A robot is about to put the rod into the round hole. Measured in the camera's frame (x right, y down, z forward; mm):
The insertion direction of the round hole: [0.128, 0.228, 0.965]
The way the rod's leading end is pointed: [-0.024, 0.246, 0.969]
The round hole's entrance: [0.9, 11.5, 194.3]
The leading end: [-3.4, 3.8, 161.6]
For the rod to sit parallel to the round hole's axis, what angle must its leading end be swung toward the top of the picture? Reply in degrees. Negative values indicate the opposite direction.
1
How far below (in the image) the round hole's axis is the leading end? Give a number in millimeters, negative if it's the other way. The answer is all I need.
-0.1
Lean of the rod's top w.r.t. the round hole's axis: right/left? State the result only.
right
